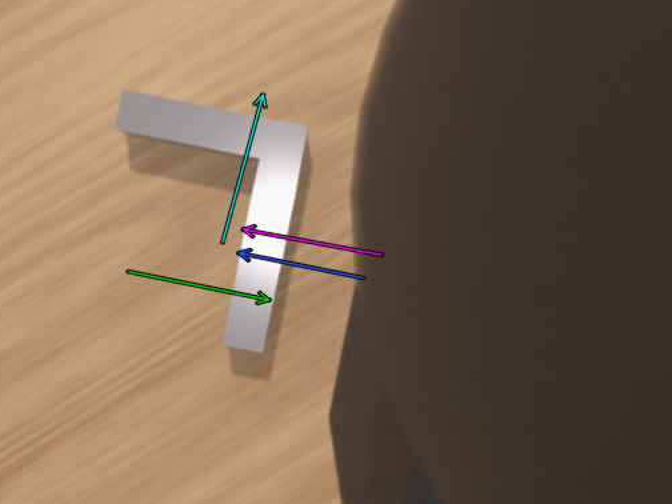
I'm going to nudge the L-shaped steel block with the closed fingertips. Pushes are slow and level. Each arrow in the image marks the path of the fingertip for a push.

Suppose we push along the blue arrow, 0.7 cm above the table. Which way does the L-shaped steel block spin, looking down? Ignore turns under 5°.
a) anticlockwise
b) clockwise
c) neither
b
